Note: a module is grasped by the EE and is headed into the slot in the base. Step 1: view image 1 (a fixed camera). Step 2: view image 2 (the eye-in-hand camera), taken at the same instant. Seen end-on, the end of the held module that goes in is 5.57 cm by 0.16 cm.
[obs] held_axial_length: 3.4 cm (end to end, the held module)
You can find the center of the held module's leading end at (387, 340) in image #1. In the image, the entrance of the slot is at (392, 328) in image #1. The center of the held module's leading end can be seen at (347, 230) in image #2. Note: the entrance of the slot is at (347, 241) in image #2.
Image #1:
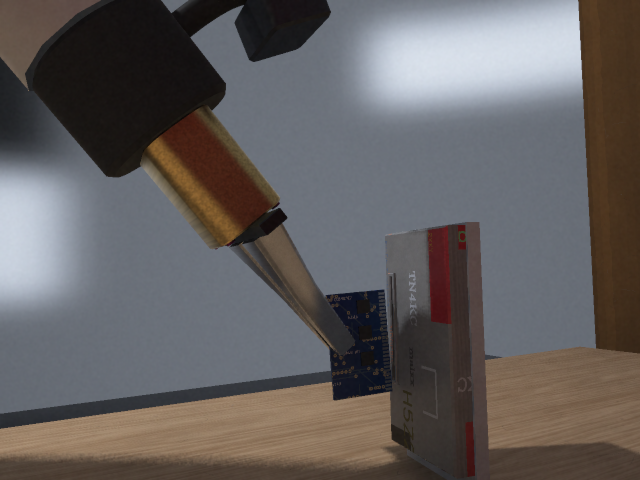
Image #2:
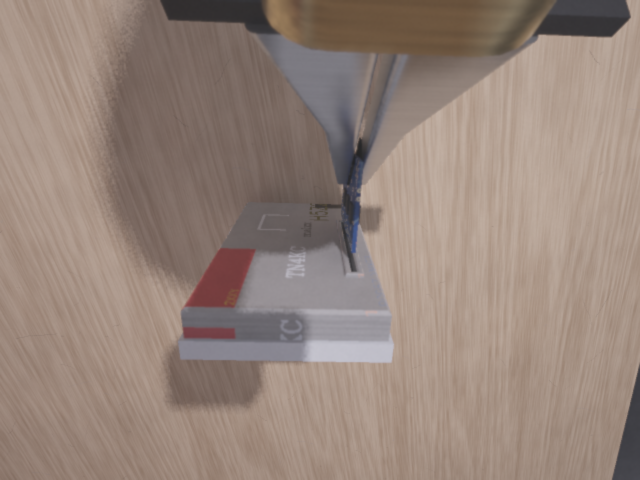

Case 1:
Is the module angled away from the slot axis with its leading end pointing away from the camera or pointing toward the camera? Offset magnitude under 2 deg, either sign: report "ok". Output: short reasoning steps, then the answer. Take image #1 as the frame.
If it were straight, the module would be seen about 64° from end-on
It's seen about 65° from end-on
Its tail end leans 65 - 64 = 1° away from the camera, so its leading end points toward the camera
So: ok
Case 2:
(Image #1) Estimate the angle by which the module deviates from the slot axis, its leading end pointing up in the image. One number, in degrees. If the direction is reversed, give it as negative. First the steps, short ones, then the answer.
Leading end at (387, 340)
30 mm back along its center line: (337, 346)
If it were straight, that would be at (337, 343)
The difference has a component of 2.8 px down in the image
At about 1.91 px/mm, that's 2.8 / 1.91 = 1.5 mm
Its tail end leans asin(1.5 / 30) = 3° that way, so its leading end points up in the image
So: 3
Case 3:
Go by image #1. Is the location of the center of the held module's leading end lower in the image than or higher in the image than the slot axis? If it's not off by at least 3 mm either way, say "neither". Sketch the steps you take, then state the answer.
Leading end at (387, 340), slot at (392, 328)
Gap along the axis ≈ 2.7 mm
Pushed straight in, it lands at (392, 339)
Its miss has a component of 11.5 px down in the image
Scale that way ≈ 1.84 px/mm
Offset = 11.5 / 1.84 = 6.2 mm
So: lower
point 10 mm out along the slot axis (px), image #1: (375, 329)
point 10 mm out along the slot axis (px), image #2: (349, 220)
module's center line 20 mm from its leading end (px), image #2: (350, 186)
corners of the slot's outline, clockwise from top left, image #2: (340, 220), (345, 220), (357, 270), (351, 270)
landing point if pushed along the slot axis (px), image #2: (346, 236)
